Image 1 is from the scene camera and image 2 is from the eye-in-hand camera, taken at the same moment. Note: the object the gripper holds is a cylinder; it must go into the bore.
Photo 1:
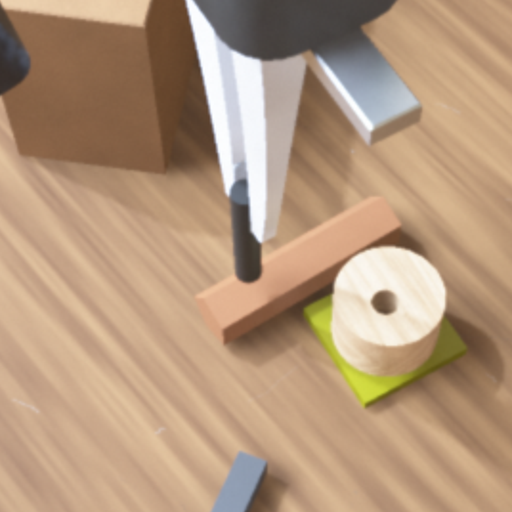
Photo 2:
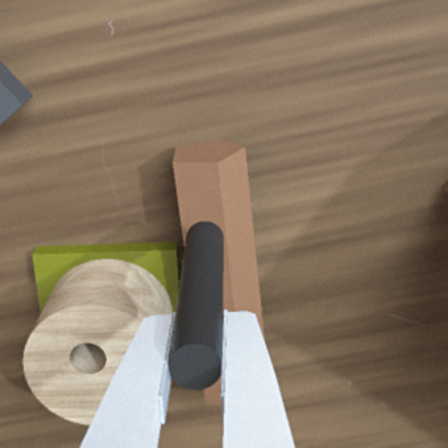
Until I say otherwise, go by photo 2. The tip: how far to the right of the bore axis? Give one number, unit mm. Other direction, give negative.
19.9
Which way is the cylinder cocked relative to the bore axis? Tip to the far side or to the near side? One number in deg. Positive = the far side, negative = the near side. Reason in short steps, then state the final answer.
If it were straight, the cylinder would be seen about 27° from end-on
It's seen about 26° from end-on
Its tail end leans 27 - 26 = 1° to the near side, so its tip points to the far side
=> 1
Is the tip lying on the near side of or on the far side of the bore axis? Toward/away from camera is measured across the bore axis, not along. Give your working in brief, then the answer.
Photo 2: tip at (205, 238), bore at (88, 358)
Photo 1: tip at (248, 271), bore at (385, 302)
Let g be the gap along the axis, d the offset away from photo 2's camera, and s the offset to the right in photo 2
s ≈ 19.9 mm
In photo 2 it looks -30.1 mm out along the axis: 0.62 g + 0.78 d - 0.08 s = -30.1
In photo 1 it looks -42.2 mm across the axis (right is positive): 0.92 d - 0.4 s = -42.2
Solving: g = 0.8 mm, d = -37.2 mm
=> near side
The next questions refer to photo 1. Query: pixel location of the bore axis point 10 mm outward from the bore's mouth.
(387, 286)
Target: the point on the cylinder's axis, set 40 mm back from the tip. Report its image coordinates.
(244, 199)
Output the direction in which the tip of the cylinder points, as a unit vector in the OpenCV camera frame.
[-0.04, 0.51, 0.86]
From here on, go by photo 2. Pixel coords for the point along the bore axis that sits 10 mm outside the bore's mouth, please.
(78, 387)
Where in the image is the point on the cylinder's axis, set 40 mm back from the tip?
(196, 351)
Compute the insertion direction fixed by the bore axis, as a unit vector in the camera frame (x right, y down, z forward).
[0.00, -0.29, 0.96]
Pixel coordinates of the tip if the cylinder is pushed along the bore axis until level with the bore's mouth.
(205, 236)
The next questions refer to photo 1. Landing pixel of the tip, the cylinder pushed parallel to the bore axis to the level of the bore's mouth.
(248, 273)
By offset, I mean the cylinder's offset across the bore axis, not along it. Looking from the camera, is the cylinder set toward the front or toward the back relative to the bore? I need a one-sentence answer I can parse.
It is set toward the back.
